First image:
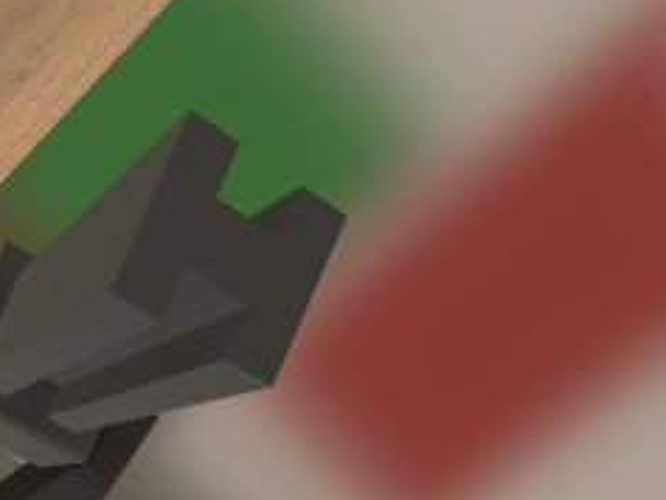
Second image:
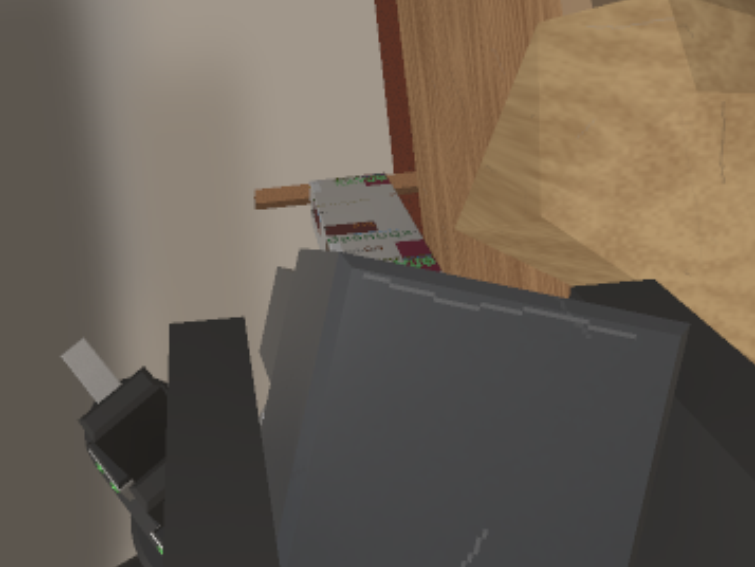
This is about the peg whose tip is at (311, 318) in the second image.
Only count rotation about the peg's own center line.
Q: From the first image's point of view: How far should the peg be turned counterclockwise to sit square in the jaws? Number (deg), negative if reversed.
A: -18

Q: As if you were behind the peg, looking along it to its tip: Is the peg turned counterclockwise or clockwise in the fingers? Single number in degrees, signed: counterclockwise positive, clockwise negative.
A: -18
